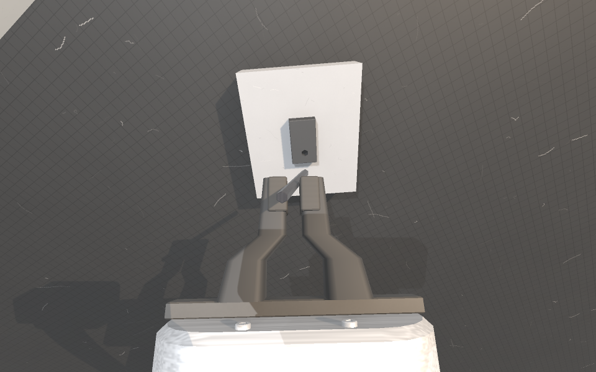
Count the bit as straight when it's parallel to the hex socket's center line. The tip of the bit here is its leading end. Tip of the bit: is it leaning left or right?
Right.
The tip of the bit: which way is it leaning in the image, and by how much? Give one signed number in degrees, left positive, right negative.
-8°
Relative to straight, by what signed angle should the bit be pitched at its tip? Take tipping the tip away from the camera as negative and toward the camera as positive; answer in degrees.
+20°
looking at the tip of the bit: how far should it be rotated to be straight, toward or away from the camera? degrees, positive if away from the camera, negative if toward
-20°
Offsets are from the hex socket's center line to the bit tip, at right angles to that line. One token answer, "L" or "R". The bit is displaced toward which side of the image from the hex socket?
L
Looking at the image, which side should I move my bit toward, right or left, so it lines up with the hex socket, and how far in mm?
Right, 1.4 mm
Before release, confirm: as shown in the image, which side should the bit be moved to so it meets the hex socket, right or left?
Right
